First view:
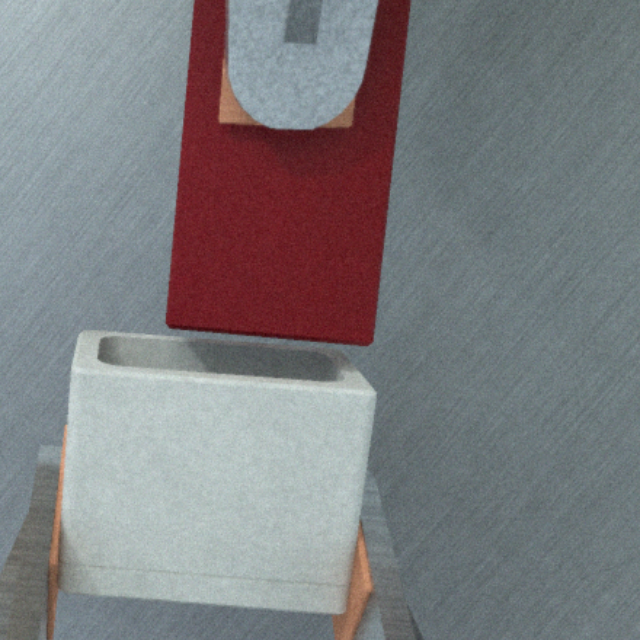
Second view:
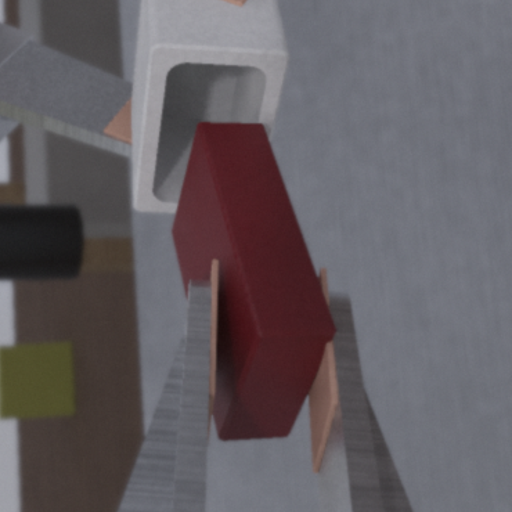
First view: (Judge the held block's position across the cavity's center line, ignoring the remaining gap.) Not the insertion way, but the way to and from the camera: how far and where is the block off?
2.2 mm too far from the camera
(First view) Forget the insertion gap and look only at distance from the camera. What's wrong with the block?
Too far from the camera.
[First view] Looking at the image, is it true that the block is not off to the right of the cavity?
No
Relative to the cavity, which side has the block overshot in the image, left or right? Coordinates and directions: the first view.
Right
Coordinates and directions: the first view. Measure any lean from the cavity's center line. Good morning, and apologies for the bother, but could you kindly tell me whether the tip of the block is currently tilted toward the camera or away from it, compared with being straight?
Toward
